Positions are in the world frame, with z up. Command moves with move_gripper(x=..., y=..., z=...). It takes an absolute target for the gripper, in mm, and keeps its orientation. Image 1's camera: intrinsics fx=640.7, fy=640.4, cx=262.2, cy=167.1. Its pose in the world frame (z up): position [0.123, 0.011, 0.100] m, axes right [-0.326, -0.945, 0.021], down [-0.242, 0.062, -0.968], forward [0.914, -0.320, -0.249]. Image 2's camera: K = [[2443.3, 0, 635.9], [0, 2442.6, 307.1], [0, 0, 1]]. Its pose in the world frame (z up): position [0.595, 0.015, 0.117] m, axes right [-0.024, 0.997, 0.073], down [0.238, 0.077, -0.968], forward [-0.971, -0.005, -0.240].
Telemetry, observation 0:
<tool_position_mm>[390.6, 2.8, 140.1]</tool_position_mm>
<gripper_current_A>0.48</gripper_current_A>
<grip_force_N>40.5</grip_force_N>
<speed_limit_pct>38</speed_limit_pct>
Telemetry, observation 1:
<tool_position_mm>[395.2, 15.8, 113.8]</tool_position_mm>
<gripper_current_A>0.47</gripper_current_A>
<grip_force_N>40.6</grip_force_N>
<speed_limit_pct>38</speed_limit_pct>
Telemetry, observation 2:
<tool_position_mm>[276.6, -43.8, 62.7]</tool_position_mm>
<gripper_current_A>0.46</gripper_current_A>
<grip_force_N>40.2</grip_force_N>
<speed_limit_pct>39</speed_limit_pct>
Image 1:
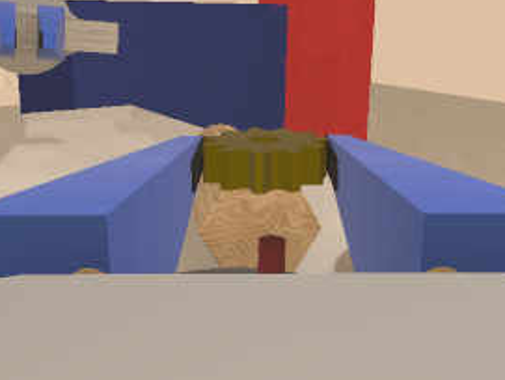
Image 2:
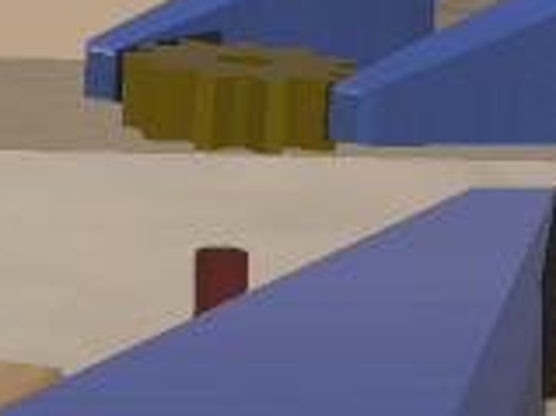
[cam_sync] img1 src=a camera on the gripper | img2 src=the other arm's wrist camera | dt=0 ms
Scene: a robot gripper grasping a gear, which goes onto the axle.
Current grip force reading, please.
40.2 N
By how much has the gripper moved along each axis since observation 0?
[-114.0, -46.6, -77.4]
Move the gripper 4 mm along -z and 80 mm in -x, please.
move_gripper(x=196.6, y=-43.8, z=58.7)
